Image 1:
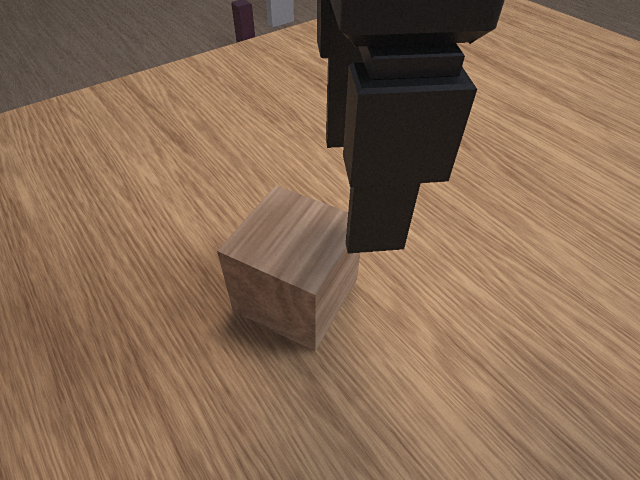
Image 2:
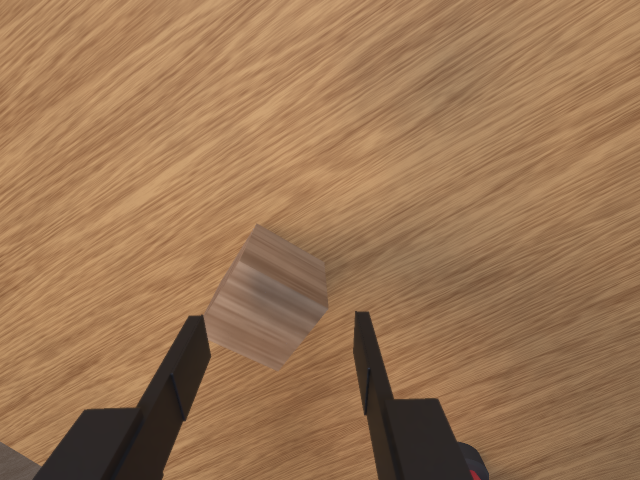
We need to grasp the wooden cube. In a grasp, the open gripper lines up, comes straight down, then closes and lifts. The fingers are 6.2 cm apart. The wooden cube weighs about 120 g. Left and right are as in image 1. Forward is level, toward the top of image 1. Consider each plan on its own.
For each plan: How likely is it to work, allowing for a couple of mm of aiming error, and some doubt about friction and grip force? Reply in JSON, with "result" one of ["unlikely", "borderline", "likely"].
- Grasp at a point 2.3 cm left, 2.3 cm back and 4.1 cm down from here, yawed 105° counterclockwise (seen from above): {"result": "unlikely"}
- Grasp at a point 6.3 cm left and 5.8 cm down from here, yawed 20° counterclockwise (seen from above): {"result": "unlikely"}
